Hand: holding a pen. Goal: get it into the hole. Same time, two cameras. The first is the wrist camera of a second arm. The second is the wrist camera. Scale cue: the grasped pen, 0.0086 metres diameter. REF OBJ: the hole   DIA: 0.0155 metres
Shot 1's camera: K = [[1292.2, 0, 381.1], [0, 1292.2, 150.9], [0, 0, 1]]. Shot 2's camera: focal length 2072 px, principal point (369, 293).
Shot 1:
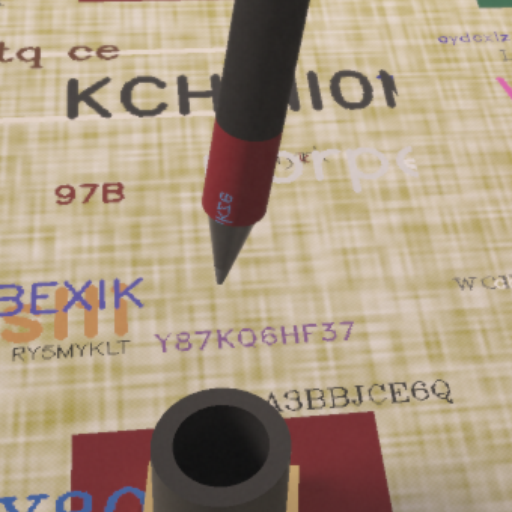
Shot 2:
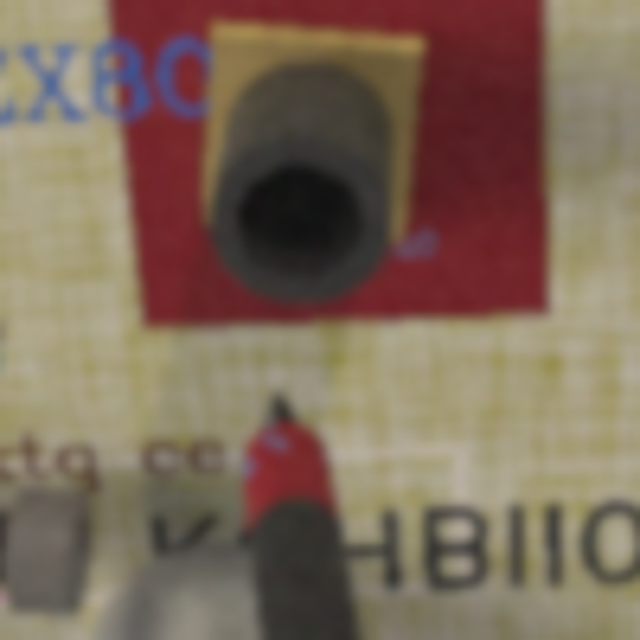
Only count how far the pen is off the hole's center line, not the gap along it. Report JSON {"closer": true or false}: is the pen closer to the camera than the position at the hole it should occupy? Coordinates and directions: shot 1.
{"closer": true}
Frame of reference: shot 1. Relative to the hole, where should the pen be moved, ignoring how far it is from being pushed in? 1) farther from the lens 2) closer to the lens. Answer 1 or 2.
1
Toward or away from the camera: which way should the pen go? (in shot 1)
Away from the camera
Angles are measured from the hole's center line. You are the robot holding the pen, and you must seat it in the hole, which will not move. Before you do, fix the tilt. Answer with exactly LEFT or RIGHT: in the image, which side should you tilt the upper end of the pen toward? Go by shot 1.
LEFT
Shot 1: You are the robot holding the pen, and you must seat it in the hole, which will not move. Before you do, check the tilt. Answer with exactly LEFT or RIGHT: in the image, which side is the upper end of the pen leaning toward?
RIGHT
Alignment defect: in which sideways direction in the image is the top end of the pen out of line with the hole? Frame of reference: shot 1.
Right
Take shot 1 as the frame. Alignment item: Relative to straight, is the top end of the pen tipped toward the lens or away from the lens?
The top end is tipped 3° away from the lens.
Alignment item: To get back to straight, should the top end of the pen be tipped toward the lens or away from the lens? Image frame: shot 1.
The top end should be tipped 3° toward the lens.
